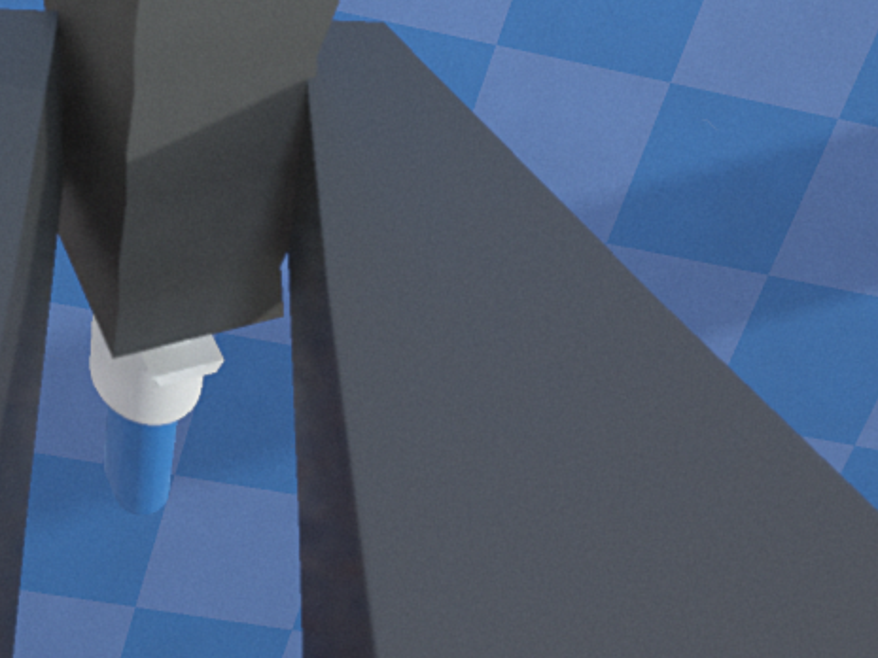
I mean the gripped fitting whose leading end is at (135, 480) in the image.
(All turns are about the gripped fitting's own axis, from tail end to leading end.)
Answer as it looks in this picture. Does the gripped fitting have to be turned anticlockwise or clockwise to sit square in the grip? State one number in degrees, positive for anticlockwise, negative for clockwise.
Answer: -22.1
